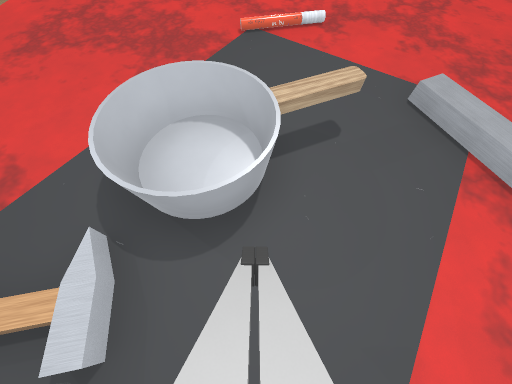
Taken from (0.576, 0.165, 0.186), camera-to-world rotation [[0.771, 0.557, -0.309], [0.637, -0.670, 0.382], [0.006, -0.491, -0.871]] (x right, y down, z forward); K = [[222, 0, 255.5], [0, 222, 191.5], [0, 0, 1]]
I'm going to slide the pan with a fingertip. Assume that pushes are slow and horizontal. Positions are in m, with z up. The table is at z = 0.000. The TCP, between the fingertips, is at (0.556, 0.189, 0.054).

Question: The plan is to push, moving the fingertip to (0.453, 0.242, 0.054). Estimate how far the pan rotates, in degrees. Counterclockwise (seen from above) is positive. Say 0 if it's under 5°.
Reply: 0

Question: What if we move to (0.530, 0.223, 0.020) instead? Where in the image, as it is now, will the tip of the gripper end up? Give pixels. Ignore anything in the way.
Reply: (256, 213)

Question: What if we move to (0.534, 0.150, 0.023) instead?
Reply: (192, 291)

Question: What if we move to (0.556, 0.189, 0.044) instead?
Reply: (255, 260)

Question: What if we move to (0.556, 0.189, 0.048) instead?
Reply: (255, 259)

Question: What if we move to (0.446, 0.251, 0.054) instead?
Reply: (202, 115)

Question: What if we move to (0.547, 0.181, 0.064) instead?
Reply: (232, 253)

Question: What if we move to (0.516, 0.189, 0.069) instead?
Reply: (201, 206)

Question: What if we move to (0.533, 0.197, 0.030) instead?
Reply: (237, 234)
